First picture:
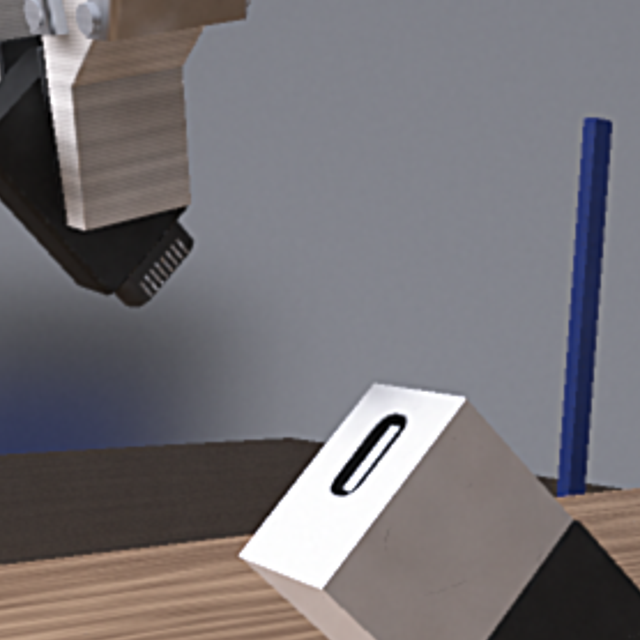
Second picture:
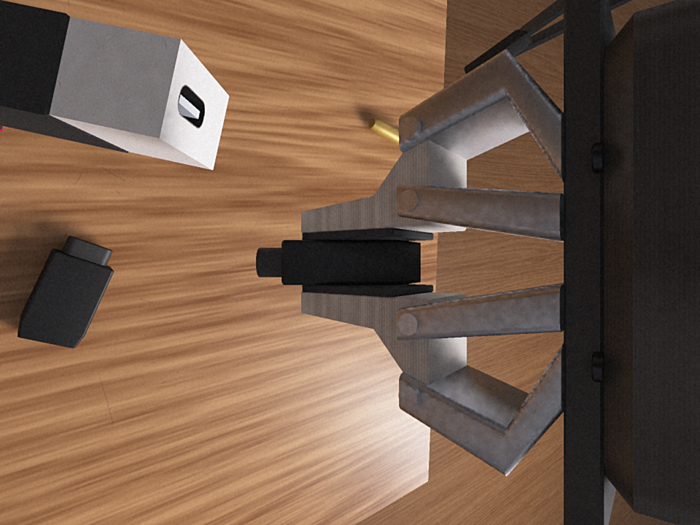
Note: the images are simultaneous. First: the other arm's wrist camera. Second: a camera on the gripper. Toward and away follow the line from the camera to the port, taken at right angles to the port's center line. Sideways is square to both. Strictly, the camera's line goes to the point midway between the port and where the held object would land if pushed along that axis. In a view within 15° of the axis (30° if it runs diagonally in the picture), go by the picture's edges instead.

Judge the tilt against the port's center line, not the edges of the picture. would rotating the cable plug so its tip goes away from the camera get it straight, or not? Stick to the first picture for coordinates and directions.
no

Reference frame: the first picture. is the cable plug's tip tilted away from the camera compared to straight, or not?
yes

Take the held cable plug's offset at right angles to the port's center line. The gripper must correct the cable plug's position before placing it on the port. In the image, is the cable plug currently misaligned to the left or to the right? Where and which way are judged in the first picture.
To the left

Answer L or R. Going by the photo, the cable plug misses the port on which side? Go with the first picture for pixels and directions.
L

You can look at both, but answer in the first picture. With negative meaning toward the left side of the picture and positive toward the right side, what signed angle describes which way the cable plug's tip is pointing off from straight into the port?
-3°

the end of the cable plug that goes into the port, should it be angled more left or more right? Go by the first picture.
right

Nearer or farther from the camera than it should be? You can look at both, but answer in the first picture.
farther

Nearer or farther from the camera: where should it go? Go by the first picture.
nearer
